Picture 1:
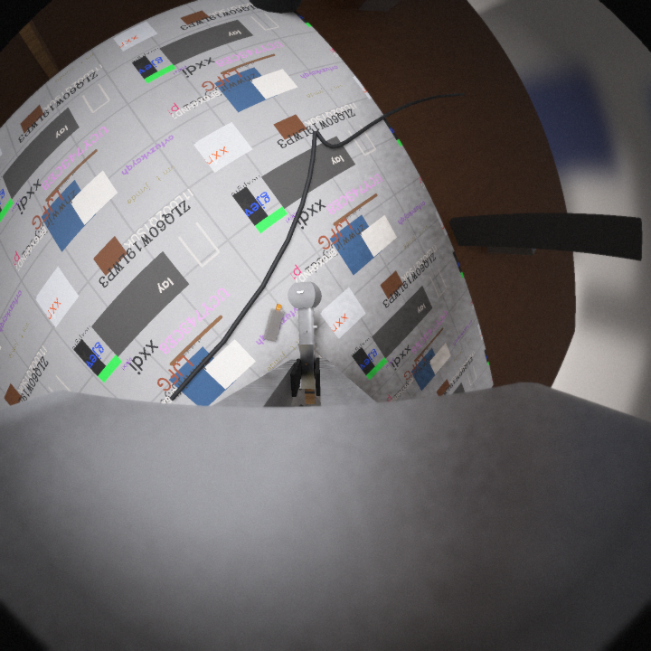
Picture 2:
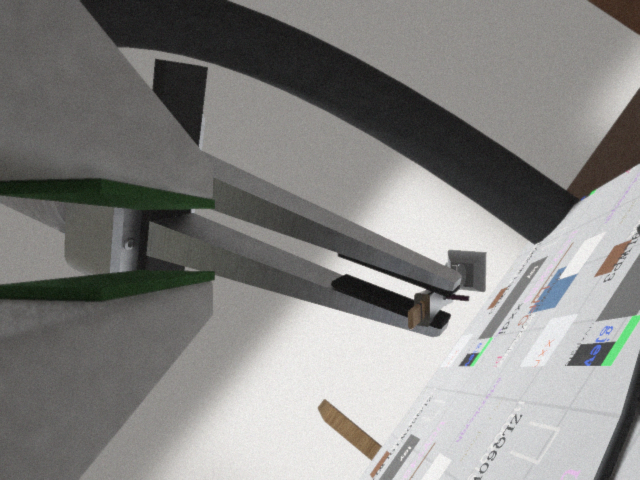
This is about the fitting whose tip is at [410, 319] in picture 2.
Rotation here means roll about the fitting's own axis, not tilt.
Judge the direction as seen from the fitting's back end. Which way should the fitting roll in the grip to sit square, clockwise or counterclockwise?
counterclockwise
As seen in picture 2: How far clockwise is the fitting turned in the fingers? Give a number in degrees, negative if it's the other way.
-15
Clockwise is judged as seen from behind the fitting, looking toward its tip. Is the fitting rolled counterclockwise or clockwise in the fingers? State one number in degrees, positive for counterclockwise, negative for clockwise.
-15
